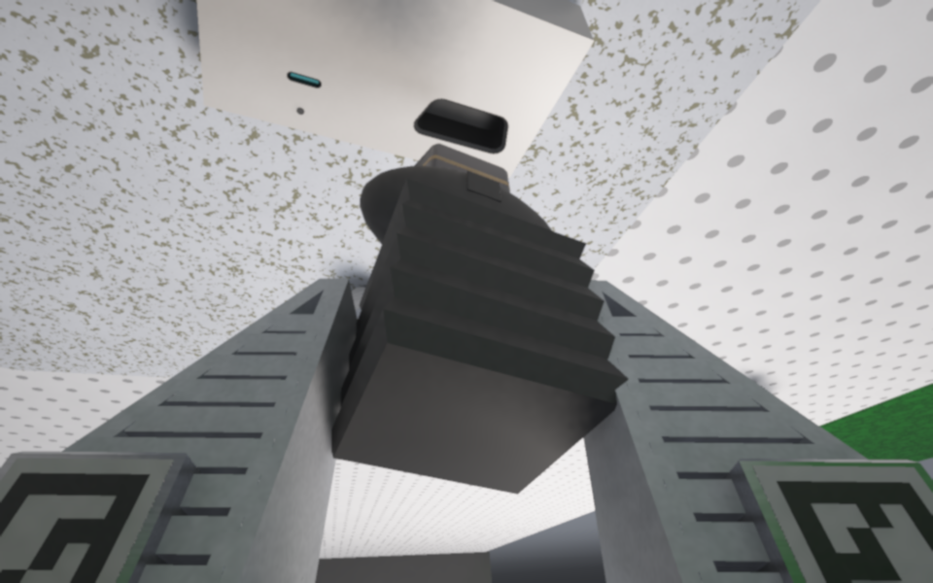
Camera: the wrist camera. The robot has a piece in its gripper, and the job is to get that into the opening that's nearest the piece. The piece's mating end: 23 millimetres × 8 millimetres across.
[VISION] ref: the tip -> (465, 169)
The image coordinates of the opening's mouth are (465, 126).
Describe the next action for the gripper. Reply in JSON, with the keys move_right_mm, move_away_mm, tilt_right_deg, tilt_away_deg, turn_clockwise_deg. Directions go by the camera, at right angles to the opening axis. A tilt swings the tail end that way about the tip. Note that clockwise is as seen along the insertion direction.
{"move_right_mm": 0.9, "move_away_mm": 9.2, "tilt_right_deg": 2, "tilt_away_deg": 14, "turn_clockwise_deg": -1}

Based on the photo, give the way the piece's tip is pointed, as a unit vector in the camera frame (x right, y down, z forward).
[0.01, -0.68, 0.73]

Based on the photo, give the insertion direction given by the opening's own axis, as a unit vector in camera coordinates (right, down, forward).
[-0.05, -0.83, 0.55]

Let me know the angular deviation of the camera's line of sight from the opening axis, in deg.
37

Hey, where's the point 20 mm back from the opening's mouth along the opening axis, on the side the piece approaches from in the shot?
(469, 176)

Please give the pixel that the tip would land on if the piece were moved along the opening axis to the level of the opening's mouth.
(459, 98)

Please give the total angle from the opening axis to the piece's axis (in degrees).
14
